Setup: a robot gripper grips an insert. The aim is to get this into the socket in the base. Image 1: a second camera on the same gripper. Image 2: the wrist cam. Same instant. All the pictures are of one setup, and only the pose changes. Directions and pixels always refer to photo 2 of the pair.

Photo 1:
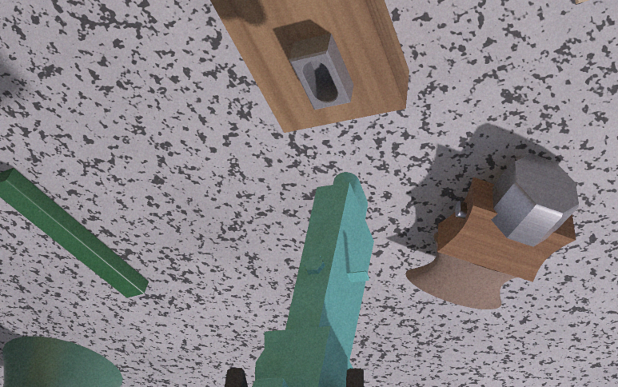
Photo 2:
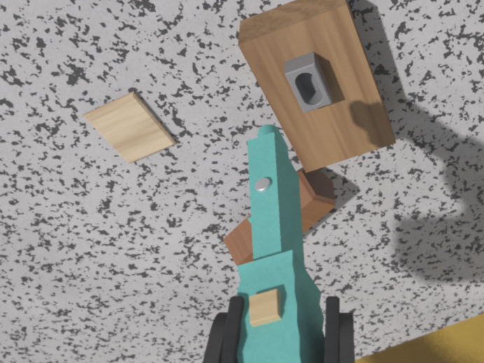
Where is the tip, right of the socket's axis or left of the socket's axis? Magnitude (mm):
9.0 mm left
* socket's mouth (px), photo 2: (309, 89)
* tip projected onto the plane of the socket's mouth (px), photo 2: (272, 78)

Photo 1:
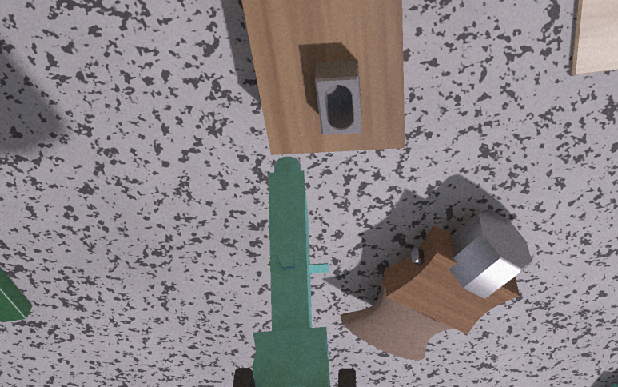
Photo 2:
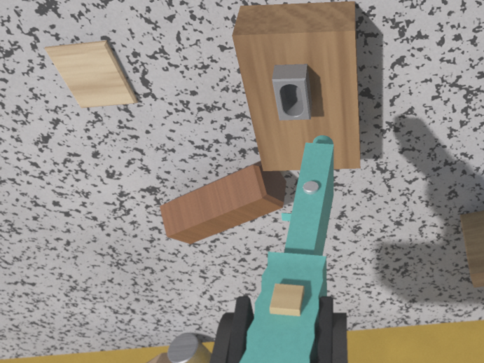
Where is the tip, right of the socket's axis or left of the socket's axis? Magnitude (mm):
8.3 mm right
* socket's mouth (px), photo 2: (291, 101)
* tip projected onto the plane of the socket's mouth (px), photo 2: (326, 97)

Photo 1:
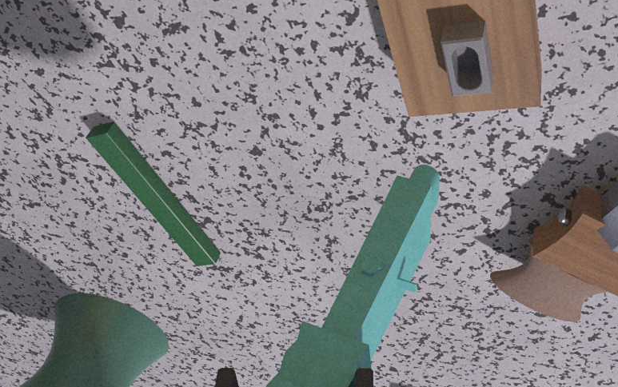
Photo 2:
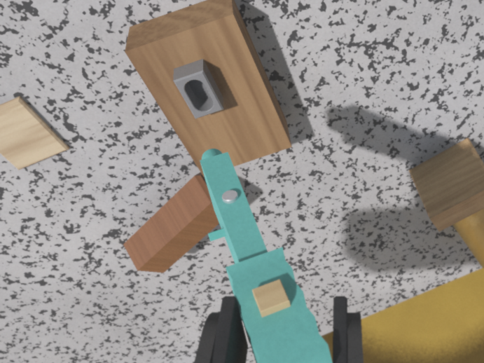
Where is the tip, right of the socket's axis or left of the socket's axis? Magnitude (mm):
3.1 mm right
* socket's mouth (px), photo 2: (199, 96)
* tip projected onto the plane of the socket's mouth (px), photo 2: (211, 87)

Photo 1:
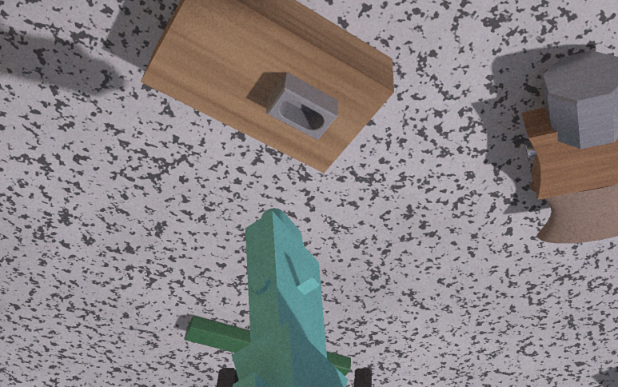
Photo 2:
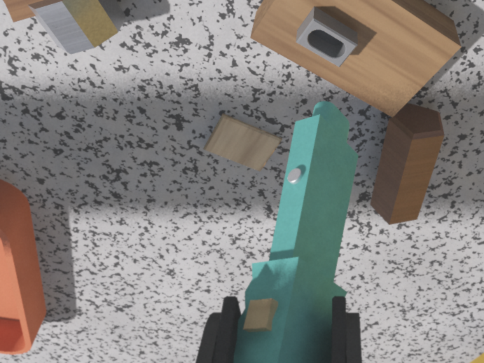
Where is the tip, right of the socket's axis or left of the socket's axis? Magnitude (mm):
1.6 mm right
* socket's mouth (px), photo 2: (326, 44)
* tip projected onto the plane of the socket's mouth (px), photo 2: (333, 35)

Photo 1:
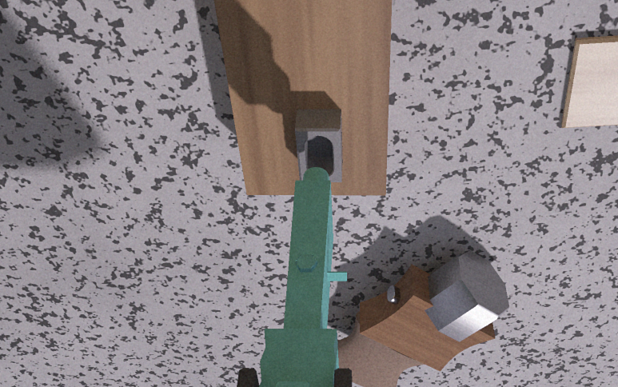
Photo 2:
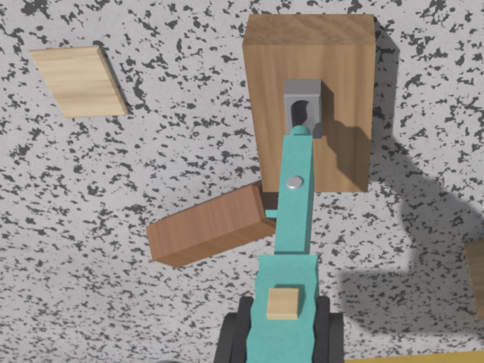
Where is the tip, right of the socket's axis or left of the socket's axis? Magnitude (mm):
0.0 mm
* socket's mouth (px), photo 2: (303, 118)
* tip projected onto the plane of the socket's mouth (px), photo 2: (303, 118)

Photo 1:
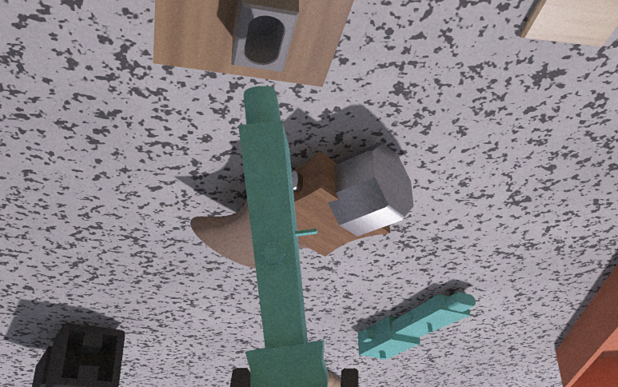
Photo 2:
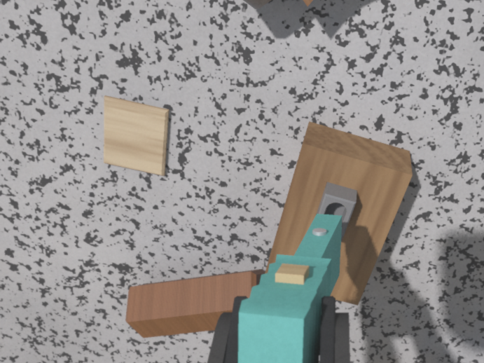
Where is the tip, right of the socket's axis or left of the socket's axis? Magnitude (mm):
0.2 mm right
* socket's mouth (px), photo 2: (333, 219)
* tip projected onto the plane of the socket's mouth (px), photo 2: (334, 214)
